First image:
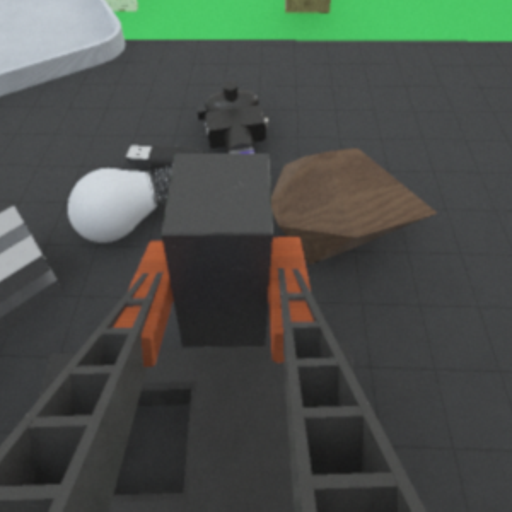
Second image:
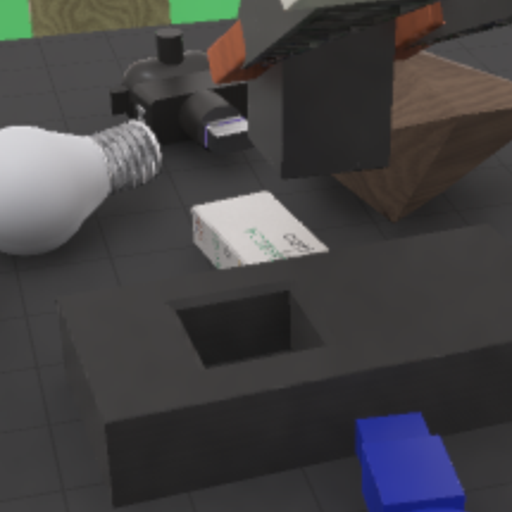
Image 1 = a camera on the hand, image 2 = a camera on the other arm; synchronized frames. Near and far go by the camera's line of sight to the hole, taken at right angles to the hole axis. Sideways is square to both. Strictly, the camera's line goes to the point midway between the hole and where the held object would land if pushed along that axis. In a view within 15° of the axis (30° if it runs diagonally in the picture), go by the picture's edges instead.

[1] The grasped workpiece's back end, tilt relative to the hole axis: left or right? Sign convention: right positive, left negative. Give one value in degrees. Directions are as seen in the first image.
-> 2.7

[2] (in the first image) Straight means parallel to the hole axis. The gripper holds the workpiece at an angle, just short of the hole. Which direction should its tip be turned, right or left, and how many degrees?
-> Right, 2.7 degrees

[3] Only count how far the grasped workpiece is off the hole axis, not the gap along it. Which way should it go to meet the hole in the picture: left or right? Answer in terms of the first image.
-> Left

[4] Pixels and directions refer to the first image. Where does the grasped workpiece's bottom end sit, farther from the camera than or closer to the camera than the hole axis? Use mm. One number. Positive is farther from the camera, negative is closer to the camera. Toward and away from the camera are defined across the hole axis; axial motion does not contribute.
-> 15.1

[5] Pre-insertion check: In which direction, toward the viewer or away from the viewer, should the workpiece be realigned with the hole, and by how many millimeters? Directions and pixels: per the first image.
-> Toward the viewer, 15.1 mm

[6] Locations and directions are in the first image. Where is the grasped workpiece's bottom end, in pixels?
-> (225,305)

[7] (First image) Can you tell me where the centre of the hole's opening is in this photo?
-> (144,437)

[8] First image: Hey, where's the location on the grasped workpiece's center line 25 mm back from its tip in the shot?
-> (223,262)

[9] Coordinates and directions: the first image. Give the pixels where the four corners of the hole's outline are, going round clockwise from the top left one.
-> (111,389), (191,386), (182,491), (90,495)

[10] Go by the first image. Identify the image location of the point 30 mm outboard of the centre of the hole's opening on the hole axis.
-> (123,404)

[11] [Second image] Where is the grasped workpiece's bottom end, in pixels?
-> (317,153)

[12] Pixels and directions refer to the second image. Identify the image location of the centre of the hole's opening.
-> (249,322)

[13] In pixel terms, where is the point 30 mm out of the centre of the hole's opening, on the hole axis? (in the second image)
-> (243,190)

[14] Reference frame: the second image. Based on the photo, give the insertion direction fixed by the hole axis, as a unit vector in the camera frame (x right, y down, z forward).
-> [-0.01, 0.85, 0.53]

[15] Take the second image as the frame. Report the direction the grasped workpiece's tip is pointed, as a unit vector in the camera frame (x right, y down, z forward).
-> [-0.04, 0.87, 0.50]

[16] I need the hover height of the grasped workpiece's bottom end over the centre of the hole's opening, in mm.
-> 22.4

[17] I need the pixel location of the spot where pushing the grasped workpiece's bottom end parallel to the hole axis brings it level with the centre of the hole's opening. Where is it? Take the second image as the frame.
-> (318,244)

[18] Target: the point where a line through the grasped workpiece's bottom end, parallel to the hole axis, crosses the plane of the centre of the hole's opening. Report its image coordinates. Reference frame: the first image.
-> (229,336)

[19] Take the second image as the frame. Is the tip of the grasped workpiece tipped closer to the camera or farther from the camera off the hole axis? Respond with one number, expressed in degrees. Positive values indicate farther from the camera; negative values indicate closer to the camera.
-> -2.0

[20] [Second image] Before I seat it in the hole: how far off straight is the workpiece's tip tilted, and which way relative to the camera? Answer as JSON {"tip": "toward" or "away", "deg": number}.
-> {"tip": "toward", "deg": 2.0}
